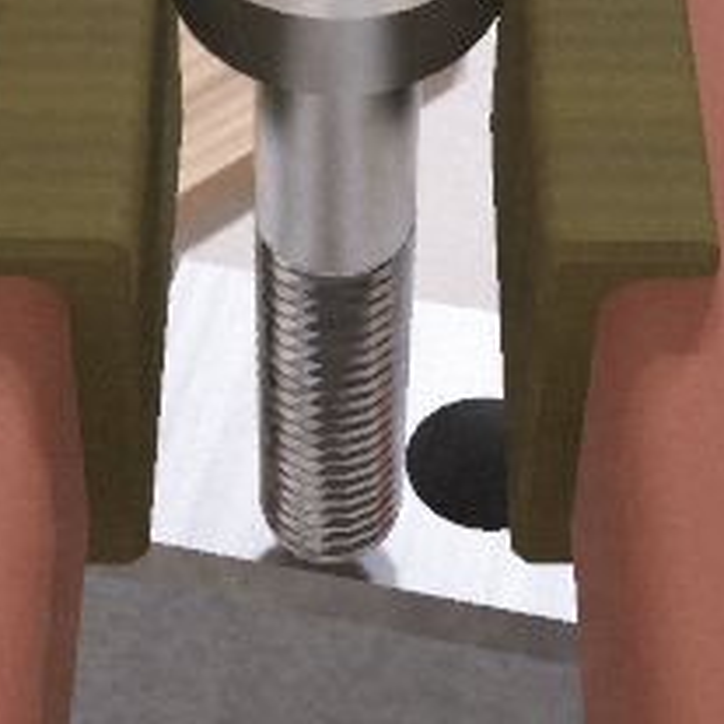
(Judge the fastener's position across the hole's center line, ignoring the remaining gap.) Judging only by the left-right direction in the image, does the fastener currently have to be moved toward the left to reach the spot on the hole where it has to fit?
No
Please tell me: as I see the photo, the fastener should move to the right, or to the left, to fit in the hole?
To the right
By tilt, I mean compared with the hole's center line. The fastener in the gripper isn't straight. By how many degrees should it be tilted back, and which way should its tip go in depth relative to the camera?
11°, tip toward the camera
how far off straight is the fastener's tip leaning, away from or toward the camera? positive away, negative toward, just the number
+11°
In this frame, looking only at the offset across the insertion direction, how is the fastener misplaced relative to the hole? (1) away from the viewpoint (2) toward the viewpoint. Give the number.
2
